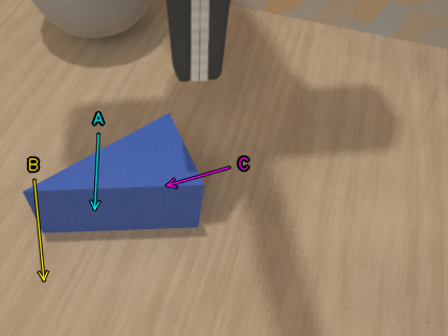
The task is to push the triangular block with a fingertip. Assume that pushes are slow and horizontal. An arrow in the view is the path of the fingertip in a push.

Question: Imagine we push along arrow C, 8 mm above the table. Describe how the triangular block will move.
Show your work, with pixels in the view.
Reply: The push goes from [229, 167] to [167, 185].
In the view, it goes mostly left.
The center of mass is at [135, 184]. Projected to the push's height, it's at [136, 195].
The push's line passes through the center of mass.
Pushing left, through the center of mass, slides it with almost no turn.
Answer: It slides along with almost no turn.
